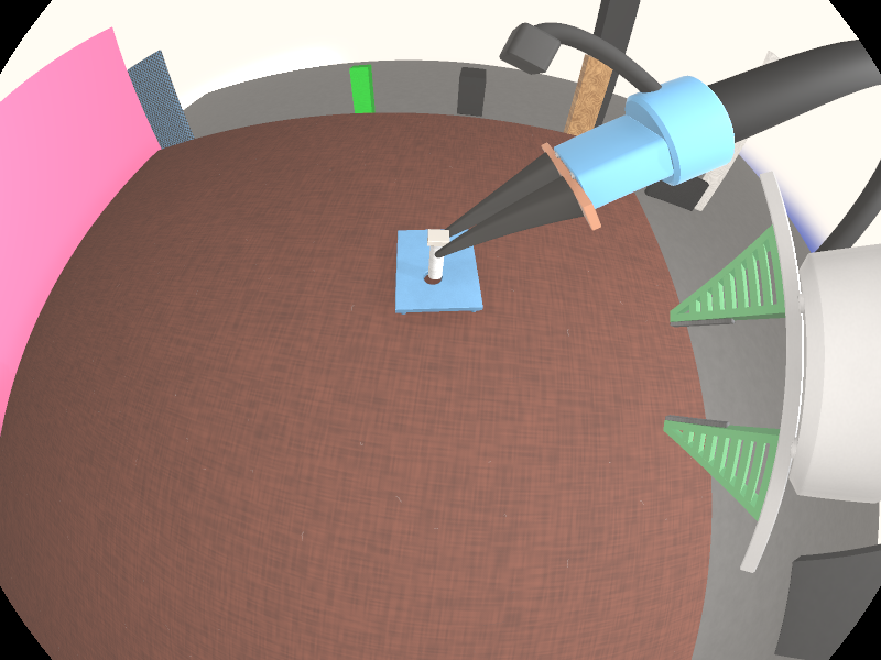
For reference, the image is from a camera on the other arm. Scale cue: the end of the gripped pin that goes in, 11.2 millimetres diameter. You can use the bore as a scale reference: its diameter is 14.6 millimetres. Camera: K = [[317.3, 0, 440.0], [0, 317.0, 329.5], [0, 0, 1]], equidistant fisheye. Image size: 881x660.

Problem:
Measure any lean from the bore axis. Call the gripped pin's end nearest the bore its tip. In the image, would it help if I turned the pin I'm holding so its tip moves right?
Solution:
Yes

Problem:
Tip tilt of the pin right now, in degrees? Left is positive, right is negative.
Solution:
+3°

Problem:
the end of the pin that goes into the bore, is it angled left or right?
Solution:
left

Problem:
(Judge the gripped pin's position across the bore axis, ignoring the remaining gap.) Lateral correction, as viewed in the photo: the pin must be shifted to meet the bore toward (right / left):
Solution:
Left

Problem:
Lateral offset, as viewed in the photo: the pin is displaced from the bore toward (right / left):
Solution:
Right

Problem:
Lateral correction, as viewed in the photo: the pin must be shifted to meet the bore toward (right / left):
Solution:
Left

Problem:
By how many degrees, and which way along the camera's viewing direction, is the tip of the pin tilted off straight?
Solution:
9° toward the camera

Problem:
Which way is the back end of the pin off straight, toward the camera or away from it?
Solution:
Away from the camera, by 9°.
